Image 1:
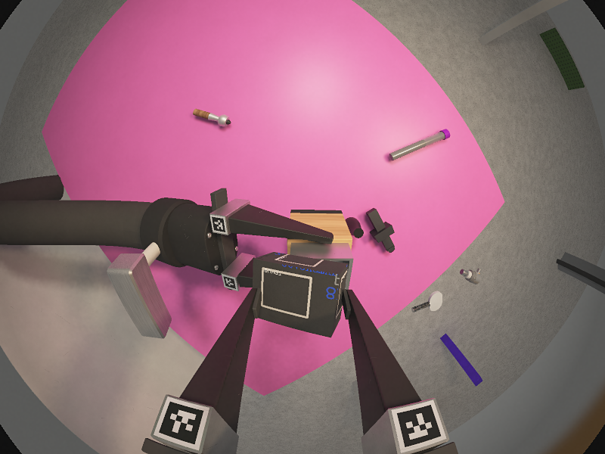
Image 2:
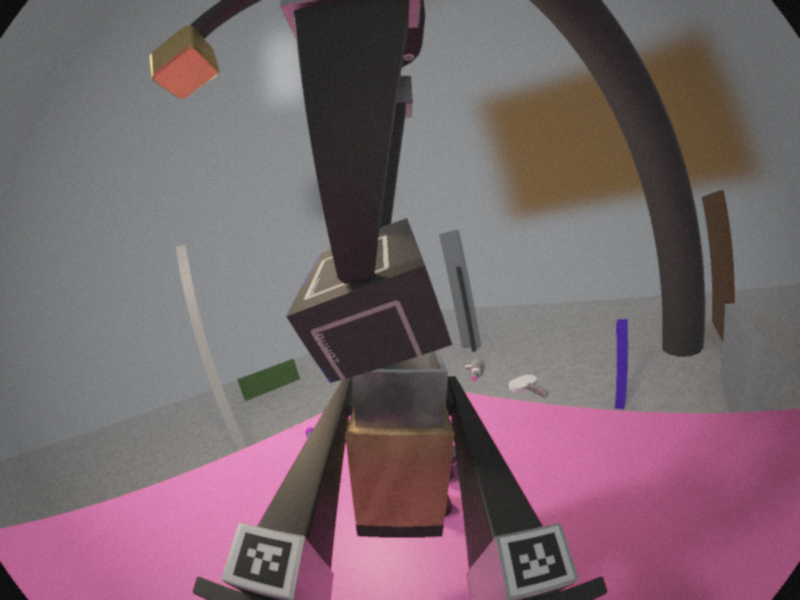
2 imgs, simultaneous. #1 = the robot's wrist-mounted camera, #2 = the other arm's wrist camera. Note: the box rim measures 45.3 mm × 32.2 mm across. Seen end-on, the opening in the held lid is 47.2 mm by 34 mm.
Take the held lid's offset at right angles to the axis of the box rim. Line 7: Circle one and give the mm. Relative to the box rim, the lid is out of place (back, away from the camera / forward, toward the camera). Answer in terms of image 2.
Forward, toward the camera, 10.6 mm

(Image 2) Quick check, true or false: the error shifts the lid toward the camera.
True

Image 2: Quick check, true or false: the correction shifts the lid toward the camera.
False

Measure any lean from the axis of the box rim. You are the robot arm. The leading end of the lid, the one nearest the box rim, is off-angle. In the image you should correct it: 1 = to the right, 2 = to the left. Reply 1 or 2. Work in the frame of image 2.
2

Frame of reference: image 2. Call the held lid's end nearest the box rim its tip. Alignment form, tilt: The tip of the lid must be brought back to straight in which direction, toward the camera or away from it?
The tip must be brought back 22° toward the camera.

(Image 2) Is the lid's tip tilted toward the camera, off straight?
No.

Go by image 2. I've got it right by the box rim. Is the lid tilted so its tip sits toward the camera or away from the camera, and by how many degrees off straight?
Tip away from the camera, 22°

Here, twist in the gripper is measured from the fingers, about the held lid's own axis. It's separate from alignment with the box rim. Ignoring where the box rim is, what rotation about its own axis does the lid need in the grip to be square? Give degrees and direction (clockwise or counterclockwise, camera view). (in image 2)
4° counterclockwise

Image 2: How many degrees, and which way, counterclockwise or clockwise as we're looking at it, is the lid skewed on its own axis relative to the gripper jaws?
4 degrees clockwise

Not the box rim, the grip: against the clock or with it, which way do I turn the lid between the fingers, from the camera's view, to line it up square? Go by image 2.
against

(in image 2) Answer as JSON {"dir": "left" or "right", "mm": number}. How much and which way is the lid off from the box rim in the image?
{"dir": "left", "mm": 5.0}
